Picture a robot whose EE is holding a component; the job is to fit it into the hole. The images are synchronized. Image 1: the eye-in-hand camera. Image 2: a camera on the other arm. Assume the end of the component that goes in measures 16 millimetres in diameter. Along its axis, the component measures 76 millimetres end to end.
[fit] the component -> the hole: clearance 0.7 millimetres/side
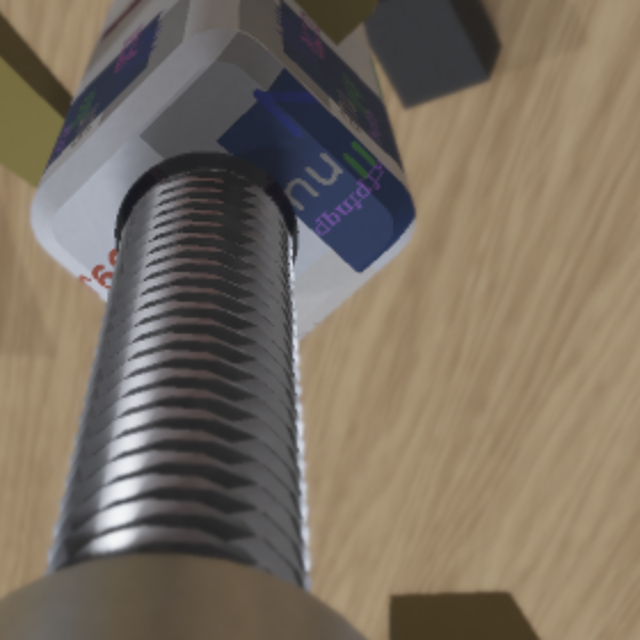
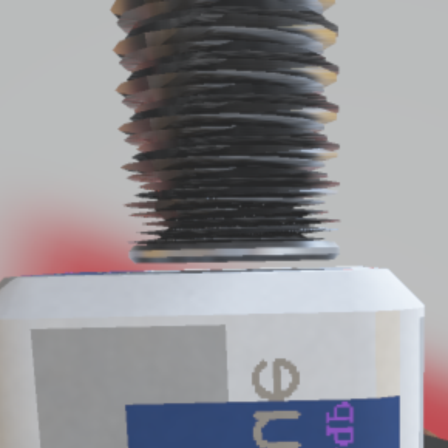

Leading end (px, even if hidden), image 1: (207, 243)
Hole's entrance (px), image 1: (207, 238)
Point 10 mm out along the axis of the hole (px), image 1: (203, 283)
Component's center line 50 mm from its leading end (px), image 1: (180, 571)
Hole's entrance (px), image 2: (233, 270)
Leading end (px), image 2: (235, 261)
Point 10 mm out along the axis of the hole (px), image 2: (228, 127)
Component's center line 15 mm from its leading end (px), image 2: (227, 42)
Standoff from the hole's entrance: 1 mm
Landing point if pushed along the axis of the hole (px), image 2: (235, 270)
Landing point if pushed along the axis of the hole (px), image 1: (207, 240)

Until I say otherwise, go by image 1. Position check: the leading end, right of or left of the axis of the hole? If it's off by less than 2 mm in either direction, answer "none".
none

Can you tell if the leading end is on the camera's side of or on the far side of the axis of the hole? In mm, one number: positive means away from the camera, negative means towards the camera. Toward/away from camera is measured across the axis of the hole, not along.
0

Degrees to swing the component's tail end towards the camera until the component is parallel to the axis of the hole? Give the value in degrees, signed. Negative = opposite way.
0
